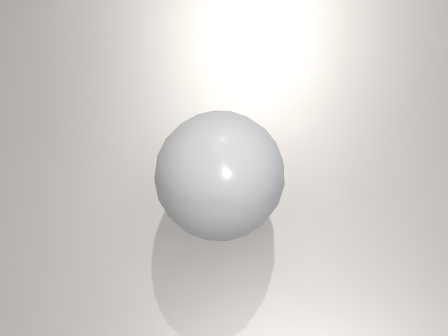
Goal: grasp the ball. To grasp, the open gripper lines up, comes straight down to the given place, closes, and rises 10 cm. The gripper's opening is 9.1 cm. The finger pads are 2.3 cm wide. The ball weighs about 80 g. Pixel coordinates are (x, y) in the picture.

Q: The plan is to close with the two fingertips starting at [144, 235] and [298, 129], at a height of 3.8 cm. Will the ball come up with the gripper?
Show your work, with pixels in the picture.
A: Way in: clear.
The fingers overlap it by 2.6 cm from their tips.
Width at the pads: 6.1 cm
Once gripped, the pads press on it about 10° from head-on.
Weight: about 80 g
Center of mass: [220, 174], 0.5 cm horizontally from the middle of where it's gripped
The pads can hold that.
Answer: Yes
